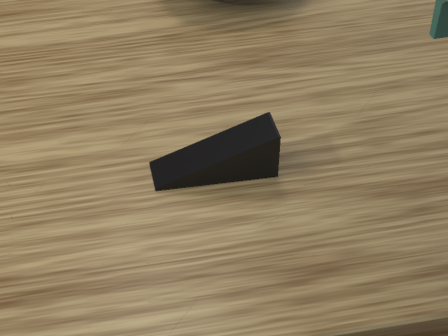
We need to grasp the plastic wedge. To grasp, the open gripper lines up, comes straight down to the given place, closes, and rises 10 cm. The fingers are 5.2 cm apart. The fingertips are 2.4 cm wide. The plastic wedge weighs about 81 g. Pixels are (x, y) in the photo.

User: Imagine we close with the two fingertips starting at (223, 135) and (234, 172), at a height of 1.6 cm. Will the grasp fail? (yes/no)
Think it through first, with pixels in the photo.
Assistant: Way in: clear.
The fingers overlap it by 1.7 cm from their tips.
Width at the pads: 3.6 cm
Once gripped, the pads press on it head-on.
Weight: about 81 g
Center of mass: (230, 155), 0.1 cm horizontally from the middle of where it's gripped
The pads can hold that.
Answer: no
